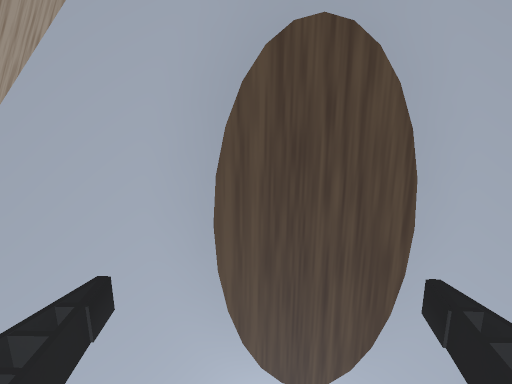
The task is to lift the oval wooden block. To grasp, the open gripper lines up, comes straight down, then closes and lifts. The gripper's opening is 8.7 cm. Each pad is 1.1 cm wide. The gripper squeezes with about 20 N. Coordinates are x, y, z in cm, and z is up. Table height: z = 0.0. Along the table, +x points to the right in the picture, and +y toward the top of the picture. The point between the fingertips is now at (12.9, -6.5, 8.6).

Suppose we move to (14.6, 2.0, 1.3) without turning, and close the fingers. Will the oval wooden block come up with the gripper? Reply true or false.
false

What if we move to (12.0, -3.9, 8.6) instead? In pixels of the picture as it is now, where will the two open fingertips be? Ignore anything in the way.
(70, 206) and (400, 207)
